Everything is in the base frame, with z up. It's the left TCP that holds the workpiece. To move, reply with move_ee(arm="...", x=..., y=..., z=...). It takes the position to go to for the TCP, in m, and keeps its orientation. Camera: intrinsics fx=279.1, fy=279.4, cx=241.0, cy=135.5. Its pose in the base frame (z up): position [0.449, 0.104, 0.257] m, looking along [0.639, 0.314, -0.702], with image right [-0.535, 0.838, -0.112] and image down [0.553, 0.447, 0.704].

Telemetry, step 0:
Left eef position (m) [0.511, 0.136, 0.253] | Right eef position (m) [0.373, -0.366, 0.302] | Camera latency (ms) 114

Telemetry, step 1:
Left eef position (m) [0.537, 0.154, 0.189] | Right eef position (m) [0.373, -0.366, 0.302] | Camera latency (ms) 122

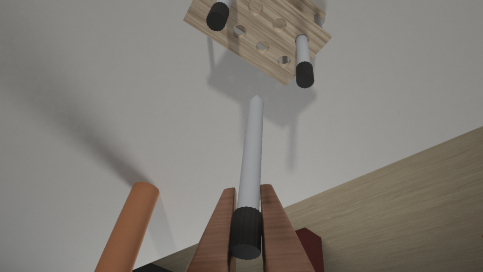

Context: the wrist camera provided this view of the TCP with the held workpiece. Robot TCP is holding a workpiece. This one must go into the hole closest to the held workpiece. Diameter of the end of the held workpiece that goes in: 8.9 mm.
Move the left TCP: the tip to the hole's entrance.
move_ee(arm="left", x=0.540, y=0.155, z=0.119)
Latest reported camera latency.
122 ms
